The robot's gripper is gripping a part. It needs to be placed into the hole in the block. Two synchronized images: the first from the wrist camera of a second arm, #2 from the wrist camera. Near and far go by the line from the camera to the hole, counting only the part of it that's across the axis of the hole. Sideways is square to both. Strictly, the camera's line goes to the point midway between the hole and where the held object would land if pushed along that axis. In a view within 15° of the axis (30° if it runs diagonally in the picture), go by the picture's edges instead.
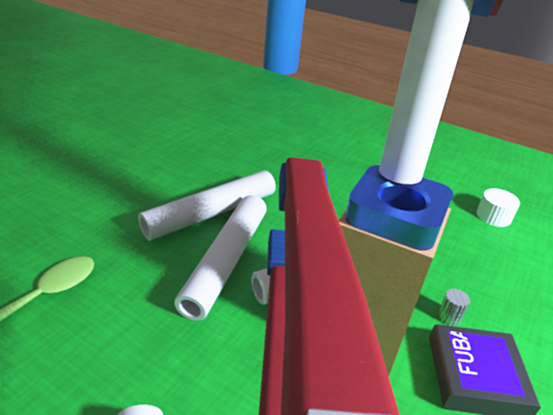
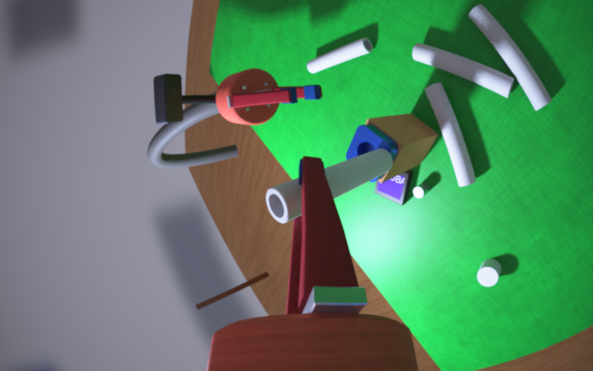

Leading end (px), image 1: [400, 172]
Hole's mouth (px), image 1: [403, 195]
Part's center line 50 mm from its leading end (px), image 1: [423, 84]
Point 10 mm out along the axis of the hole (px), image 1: [408, 179]
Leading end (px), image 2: [382, 160]
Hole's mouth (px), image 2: [365, 153]
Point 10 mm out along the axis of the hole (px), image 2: [359, 155]
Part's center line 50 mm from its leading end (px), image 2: [350, 174]
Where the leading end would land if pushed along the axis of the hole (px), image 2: [382, 160]
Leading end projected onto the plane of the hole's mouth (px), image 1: [399, 174]

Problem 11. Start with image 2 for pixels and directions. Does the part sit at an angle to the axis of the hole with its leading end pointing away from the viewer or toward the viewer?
Away

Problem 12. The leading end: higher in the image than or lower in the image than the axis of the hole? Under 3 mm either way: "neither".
Lower

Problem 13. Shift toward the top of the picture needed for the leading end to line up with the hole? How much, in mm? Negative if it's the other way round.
11.5

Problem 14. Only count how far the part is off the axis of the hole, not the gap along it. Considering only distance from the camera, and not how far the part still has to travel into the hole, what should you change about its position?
Move it farther from the camera

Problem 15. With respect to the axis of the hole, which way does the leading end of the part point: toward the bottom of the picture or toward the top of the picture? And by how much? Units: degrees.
Up, 1°

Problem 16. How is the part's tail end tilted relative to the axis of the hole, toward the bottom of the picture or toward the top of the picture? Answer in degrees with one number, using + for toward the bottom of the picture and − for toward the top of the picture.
1

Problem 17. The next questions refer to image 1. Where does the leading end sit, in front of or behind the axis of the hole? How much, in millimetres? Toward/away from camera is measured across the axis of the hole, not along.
Behind, 20.6 mm
